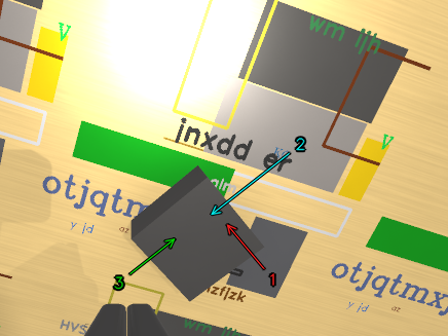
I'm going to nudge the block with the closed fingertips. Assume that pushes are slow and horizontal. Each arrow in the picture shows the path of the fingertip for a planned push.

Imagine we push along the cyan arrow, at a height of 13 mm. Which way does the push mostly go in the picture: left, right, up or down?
left

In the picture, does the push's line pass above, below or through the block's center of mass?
Through it

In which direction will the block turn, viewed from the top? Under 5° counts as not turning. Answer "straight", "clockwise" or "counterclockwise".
straight
